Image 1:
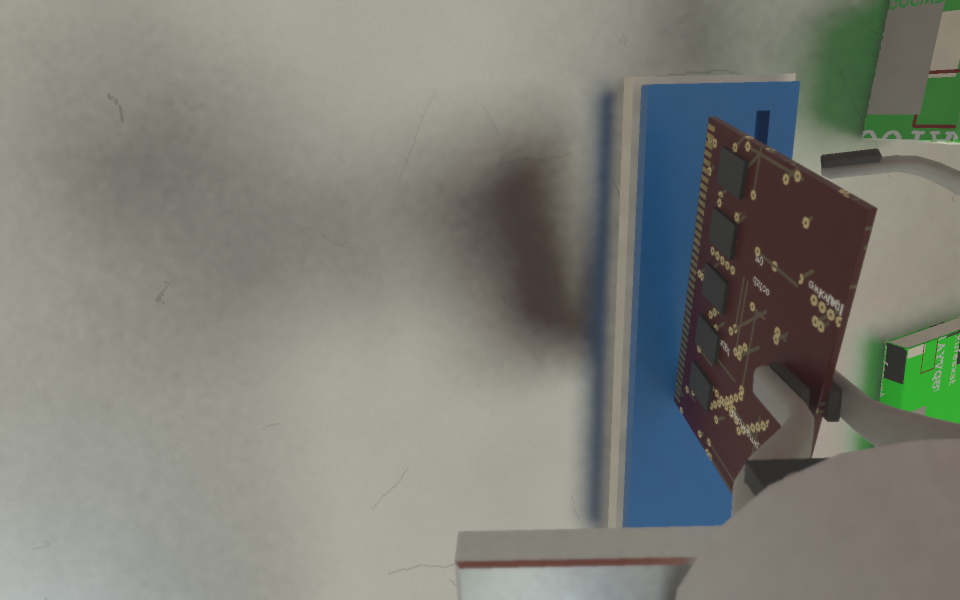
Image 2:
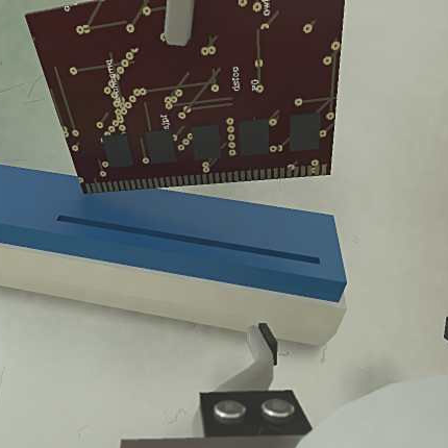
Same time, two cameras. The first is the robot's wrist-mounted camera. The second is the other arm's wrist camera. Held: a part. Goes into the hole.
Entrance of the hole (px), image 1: (749, 268)
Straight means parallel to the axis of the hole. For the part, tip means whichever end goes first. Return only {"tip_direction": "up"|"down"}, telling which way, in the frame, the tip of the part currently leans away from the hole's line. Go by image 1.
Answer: {"tip_direction": "up"}
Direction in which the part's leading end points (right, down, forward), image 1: [-0.13, -0.48, 0.87]
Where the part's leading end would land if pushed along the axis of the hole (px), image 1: (680, 265)
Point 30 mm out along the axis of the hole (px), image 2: (196, 147)
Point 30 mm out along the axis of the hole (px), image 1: (799, 298)
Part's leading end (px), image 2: (198, 183)
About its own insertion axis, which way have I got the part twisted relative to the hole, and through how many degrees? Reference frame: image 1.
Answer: Counterclockwise, through 2.1 degrees.
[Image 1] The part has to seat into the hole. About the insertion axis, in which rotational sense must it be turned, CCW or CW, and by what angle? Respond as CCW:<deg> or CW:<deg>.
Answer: CW:2.1
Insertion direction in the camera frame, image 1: [0.00, -0.27, 0.96]
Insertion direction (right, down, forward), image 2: [-0.05, 0.78, 0.62]
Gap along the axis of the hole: 9.8 mm
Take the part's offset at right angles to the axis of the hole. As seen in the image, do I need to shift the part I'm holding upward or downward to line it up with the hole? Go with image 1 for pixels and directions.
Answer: downward
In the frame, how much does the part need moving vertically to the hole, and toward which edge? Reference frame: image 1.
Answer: 0.8 mm, toward the bottom edge
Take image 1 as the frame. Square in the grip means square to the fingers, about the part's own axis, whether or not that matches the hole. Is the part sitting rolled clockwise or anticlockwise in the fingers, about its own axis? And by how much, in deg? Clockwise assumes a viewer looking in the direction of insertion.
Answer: 1.4 deg clockwise
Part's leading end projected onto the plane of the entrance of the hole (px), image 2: (194, 209)
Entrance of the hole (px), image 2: (183, 238)
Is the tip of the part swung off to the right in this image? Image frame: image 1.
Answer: No.
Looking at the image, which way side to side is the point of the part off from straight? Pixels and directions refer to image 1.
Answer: Left
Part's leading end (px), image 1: (691, 274)
